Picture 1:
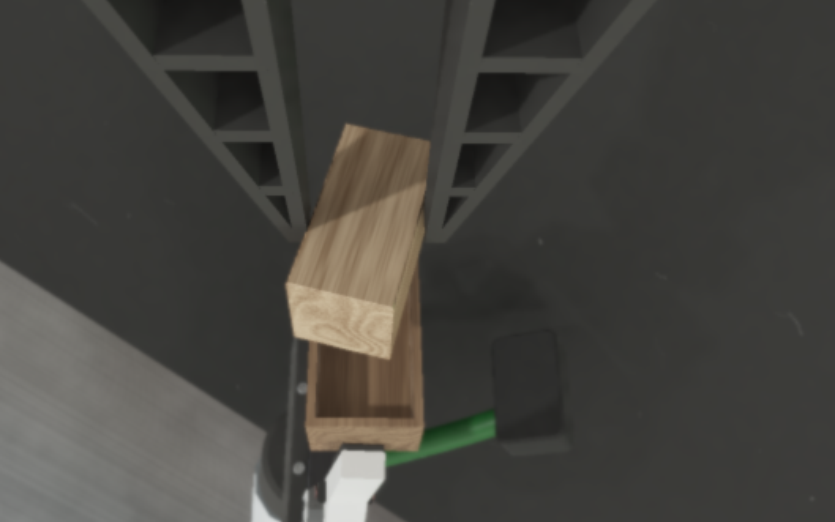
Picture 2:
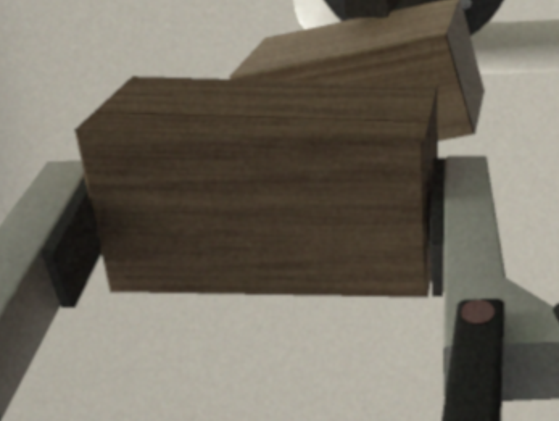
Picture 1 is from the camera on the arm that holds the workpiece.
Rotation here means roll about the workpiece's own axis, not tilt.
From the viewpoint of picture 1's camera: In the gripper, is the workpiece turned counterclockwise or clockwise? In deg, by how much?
Clockwise, 14.7°
